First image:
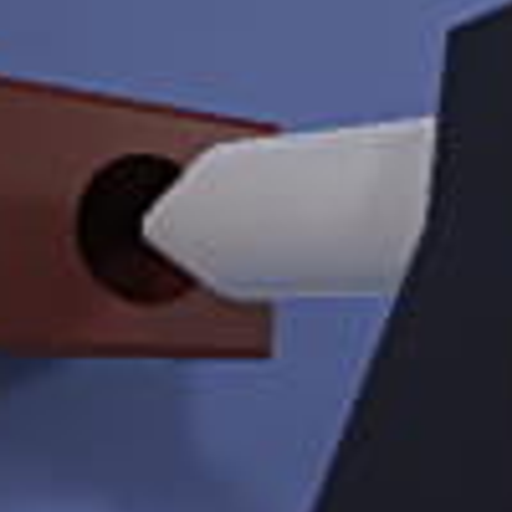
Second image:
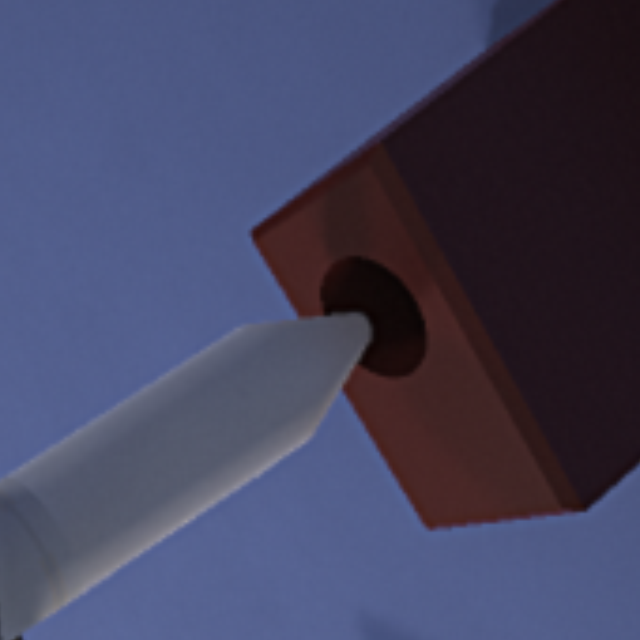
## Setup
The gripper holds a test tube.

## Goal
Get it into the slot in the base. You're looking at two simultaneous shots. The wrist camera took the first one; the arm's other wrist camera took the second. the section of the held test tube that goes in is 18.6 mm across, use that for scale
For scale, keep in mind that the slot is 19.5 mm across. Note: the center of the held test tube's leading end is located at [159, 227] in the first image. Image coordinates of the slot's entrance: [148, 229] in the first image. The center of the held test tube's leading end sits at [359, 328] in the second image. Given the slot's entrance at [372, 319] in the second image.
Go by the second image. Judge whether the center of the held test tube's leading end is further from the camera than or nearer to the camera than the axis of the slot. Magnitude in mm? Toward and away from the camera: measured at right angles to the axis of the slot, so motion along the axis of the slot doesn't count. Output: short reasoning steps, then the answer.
The second image: leading end at [359, 328], slot at [372, 319]
The first image: leading end at [159, 227], slot at [148, 229]
Let g be the gap along the axis, d the offset away from the second image's camera, and s the offset downward in the second image
s ≈ -0.1 mm
In the second image it looks 2.0 mm out along the axis: 0.81 g + 0.59 d = 2.0
In the first image it looks -0.2 mm across the axis (down is positive): -1.0 d - 0.01 s = -0.2
Solving: g = 2.3 mm, d = 0.2 mm
Answer: 0.2 mm further
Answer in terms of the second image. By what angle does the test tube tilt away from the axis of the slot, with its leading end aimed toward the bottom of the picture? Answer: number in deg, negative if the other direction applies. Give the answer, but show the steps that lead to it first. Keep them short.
Leading end at [359, 328]
50 mm back along its center line: [82, 509]
If it were straight, that would be at [100, 536]
The difference has a component of 32.1 px toward the top of the picture
At about 7.39 px/mm, that's 32.1 / 7.39 = 4.3 mm
Its back end leans asin(4.3 / 50) = 5° that way, so its leading end points toward the bottom of the picture
Answer: 5
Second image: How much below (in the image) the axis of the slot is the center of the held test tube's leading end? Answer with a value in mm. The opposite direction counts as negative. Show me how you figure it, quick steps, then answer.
Leading end at [359, 328], slot at [372, 319]
Gap along the axis ≈ 2.3 mm
Pushed straight in, it lands at [370, 318]
Its miss has a component of 0.9 px toward the top of the picture
Scale that way ≈ 6.96 px/mm
Offset = 0.9 / 6.96 = 0.1 mm
Answer: -0.1
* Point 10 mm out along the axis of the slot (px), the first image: [191, 226]
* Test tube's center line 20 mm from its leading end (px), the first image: [261, 219]
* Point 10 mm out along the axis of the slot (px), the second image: [322, 358]
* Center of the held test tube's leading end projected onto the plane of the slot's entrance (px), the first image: [149, 228]
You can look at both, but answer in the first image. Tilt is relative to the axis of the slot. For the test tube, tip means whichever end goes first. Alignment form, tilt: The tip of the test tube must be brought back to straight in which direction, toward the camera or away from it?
The tip must be brought back 5° away from the camera.
